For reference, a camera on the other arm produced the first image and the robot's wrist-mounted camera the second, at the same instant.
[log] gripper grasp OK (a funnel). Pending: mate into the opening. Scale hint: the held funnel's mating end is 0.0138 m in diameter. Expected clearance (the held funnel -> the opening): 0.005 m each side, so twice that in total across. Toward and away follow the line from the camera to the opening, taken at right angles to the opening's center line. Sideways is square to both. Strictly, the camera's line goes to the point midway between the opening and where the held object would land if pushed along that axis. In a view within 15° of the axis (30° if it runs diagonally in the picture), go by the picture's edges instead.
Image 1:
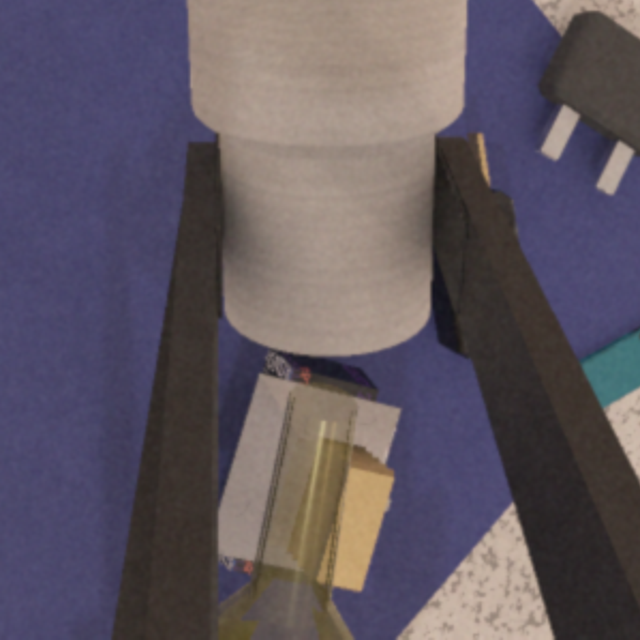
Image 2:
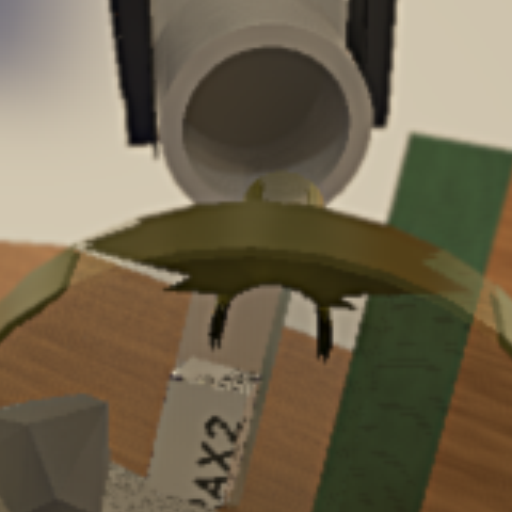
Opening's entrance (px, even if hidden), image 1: (326, 304)
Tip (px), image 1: (323, 401)
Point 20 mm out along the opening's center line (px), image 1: (326, 422)
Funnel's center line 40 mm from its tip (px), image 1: (287, 608)
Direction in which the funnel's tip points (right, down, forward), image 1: [0.13, -0.95, -0.29]
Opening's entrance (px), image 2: (265, 128)
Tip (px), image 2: (282, 210)
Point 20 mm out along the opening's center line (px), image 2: (282, 177)
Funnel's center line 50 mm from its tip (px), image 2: (265, 387)
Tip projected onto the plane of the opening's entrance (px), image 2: (266, 161)
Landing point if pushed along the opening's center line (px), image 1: (323, 289)
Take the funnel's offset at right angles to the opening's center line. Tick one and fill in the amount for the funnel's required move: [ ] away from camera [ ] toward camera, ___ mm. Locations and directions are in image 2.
Toward camera, 4.7 mm
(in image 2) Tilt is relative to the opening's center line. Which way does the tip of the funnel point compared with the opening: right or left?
Right
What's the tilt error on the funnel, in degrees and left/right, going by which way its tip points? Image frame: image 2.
8° right
